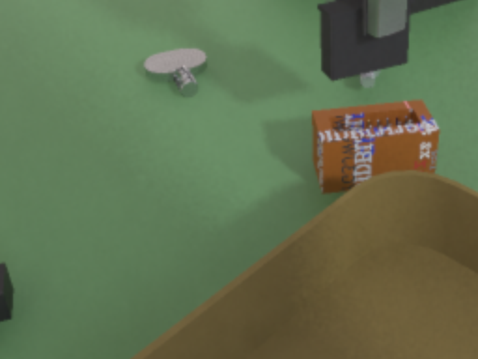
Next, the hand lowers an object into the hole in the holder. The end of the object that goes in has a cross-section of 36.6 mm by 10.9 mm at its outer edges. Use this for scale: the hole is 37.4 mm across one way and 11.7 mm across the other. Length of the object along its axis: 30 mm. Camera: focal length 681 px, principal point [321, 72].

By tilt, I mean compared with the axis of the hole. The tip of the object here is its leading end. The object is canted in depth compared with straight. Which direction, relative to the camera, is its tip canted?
Toward the camera

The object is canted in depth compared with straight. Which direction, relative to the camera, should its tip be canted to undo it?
Away from the camera

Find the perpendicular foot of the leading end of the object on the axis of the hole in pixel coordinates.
[376, 80]

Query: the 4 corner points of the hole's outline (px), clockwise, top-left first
[328, 117], [413, 108], [421, 123], [333, 132]

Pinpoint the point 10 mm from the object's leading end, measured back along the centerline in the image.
[365, 45]

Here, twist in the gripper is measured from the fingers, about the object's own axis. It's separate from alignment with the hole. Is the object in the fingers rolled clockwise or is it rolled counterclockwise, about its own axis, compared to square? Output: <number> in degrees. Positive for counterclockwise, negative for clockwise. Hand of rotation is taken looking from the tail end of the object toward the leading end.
-12

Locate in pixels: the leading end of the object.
[364, 67]

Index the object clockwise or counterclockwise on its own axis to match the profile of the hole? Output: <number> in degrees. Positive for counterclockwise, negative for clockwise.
-15

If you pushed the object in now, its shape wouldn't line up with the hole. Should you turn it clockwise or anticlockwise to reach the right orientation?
Turn it clockwise.

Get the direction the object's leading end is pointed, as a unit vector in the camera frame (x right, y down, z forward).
[0.01, 0.88, 0.47]

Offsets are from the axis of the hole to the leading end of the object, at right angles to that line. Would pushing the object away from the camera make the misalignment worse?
Yes

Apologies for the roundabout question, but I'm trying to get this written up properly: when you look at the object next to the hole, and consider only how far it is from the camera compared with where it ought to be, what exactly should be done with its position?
Move it closer to the camera

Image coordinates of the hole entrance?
[374, 120]
